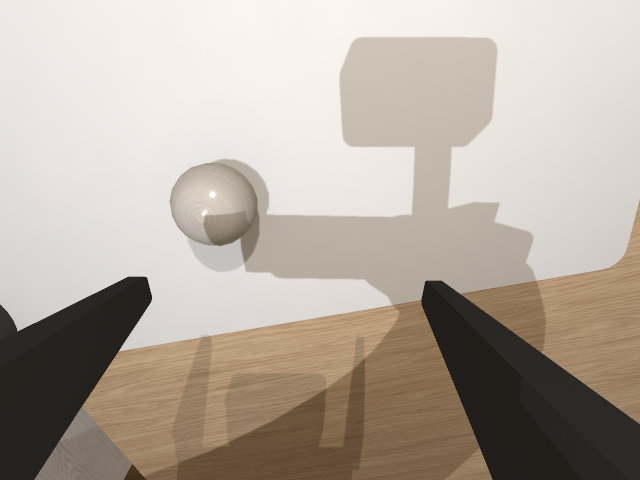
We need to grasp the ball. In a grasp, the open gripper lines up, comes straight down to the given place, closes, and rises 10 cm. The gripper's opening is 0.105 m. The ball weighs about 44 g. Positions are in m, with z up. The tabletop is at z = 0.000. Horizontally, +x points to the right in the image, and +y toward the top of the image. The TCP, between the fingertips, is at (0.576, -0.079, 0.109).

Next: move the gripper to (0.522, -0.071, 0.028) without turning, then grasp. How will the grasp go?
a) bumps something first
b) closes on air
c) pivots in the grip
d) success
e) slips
d

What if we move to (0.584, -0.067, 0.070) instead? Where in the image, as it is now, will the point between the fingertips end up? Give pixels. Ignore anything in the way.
(308, 224)

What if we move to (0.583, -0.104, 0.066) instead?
(308, 284)
